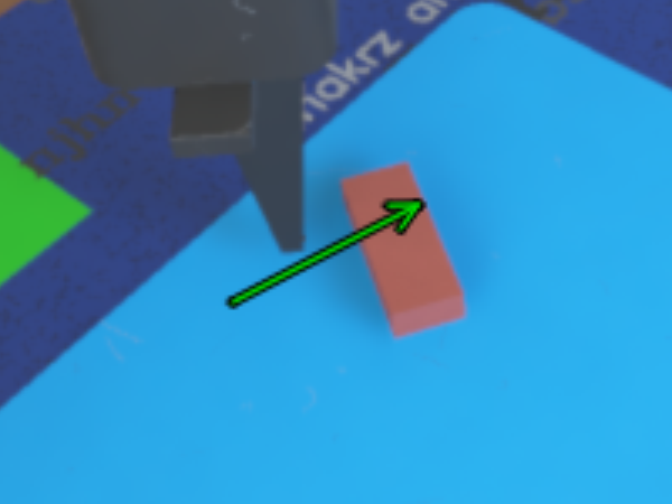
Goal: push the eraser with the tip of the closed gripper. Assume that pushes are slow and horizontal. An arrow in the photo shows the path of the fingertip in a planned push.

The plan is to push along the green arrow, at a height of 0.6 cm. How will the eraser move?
It slides, and turns clockwise by about 45° (seen from above).
